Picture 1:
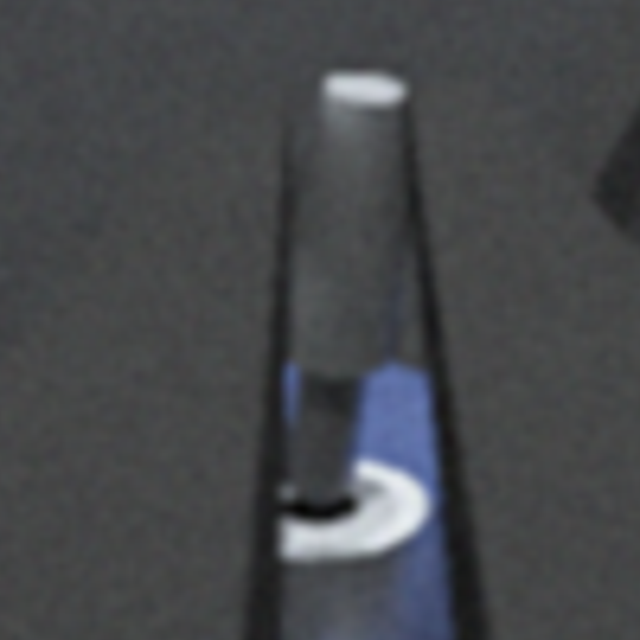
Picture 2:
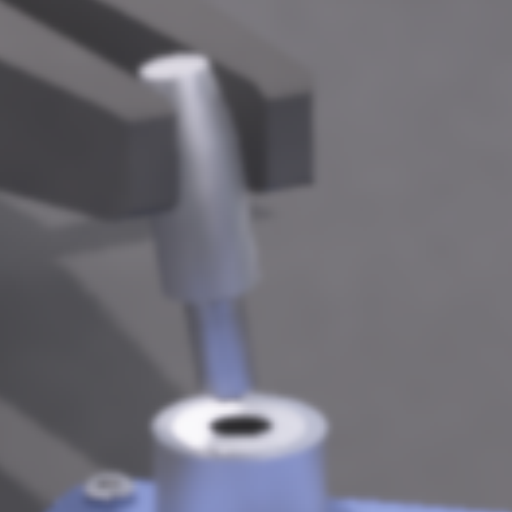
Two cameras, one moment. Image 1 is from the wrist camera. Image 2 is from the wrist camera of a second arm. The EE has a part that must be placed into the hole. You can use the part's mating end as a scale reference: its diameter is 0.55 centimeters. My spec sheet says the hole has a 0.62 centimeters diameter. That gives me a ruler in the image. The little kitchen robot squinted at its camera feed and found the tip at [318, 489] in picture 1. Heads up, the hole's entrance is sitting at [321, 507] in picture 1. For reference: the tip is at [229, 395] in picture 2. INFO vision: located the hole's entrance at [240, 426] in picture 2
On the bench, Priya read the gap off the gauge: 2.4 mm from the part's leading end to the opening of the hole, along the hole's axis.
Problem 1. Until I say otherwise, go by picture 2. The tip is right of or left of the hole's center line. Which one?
left

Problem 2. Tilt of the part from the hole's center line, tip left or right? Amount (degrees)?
right, 8°

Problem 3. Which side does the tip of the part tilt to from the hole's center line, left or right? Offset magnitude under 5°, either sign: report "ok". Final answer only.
right

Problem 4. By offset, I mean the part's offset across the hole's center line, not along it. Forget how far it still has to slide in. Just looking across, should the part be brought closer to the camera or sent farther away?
closer

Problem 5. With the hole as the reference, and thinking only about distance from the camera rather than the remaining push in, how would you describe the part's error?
Further from the camera than the target

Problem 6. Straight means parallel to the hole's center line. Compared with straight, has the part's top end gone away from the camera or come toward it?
Toward

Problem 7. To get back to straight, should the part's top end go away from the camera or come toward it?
Away
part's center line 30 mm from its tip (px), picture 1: [363, 104]
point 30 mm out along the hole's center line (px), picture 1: [306, 120]
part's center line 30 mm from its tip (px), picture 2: [176, 80]
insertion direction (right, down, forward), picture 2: [-0.01, 0.91, 0.41]
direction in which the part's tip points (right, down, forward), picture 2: [0.13, 0.89, 0.44]
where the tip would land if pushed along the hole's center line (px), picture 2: [229, 418]
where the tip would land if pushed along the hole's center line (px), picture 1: [319, 520]
